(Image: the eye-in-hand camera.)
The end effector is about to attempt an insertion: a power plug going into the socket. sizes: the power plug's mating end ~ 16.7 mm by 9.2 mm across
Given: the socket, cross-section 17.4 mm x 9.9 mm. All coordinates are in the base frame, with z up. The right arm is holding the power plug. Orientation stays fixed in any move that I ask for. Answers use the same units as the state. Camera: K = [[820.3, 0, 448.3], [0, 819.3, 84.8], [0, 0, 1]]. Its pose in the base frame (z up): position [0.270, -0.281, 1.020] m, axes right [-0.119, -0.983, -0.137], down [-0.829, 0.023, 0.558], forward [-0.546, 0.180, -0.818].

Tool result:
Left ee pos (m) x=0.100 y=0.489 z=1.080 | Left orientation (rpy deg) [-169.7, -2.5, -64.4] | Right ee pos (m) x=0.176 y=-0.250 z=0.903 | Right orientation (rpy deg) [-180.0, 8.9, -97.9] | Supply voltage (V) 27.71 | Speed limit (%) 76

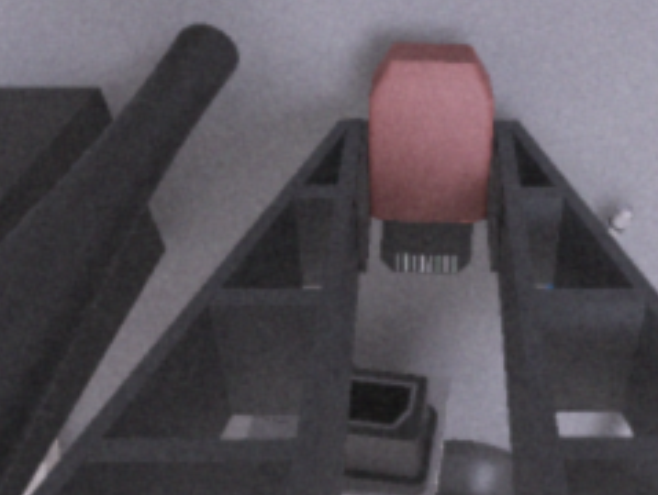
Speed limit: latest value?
76%
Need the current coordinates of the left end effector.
x=0.100 y=0.489 z=1.080
